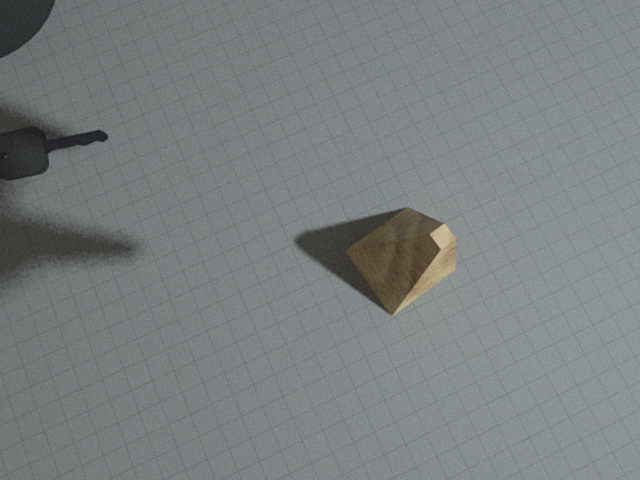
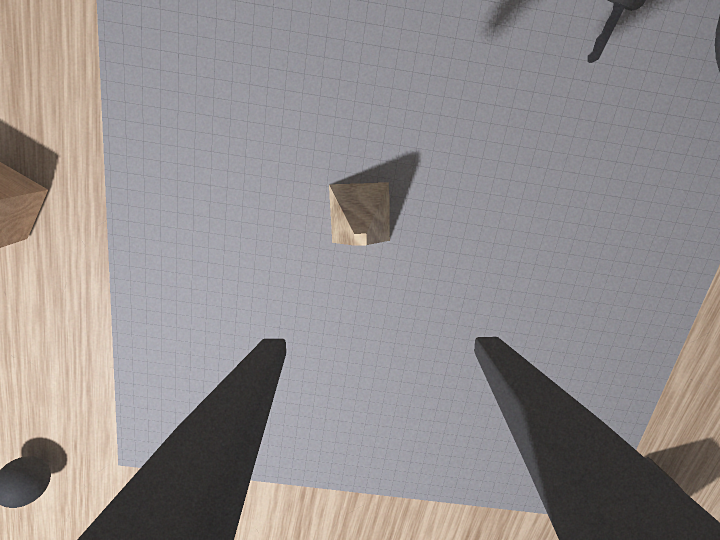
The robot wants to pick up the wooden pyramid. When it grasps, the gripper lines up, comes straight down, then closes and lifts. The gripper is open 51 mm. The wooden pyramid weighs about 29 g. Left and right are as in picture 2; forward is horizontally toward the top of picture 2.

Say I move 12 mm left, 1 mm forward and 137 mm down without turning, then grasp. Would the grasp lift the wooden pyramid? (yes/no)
yes

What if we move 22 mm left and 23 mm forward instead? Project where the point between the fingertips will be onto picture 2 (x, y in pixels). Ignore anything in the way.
(295, 265)

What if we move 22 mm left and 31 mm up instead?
(280, 421)
